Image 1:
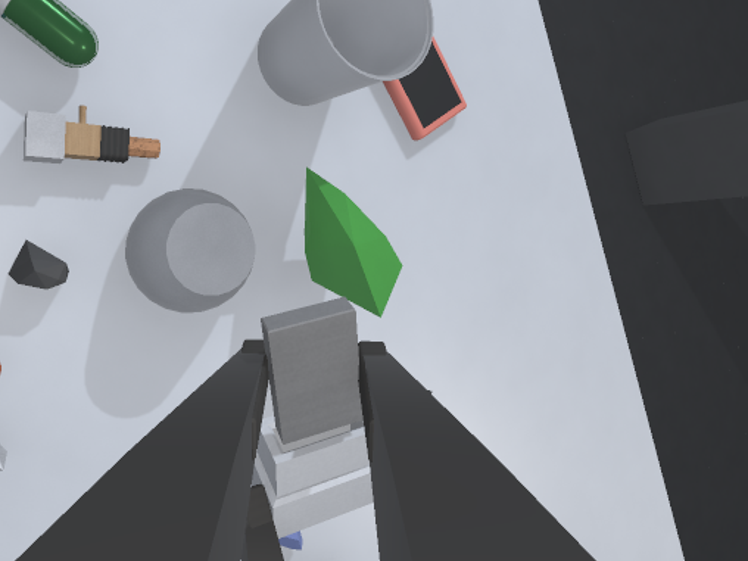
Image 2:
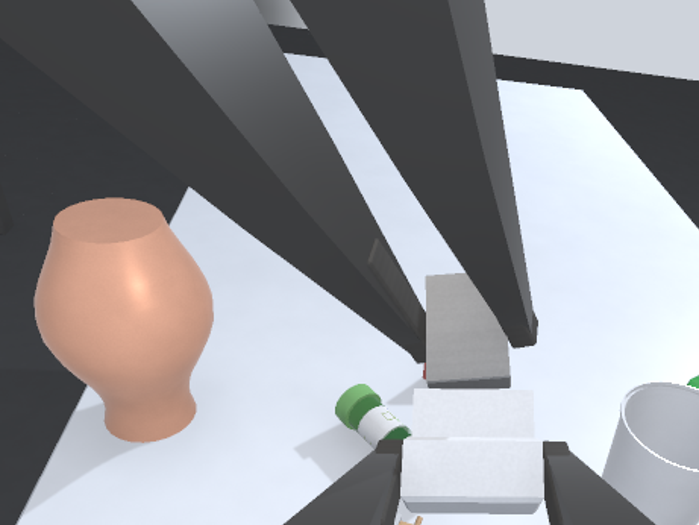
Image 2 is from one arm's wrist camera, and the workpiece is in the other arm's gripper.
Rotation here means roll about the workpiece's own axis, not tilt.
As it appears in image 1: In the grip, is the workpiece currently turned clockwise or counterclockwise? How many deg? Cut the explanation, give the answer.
Counterclockwise, 19.5°
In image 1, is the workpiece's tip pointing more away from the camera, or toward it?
Away
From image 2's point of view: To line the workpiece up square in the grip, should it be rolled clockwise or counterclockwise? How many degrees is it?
Counterclockwise, 19.5°
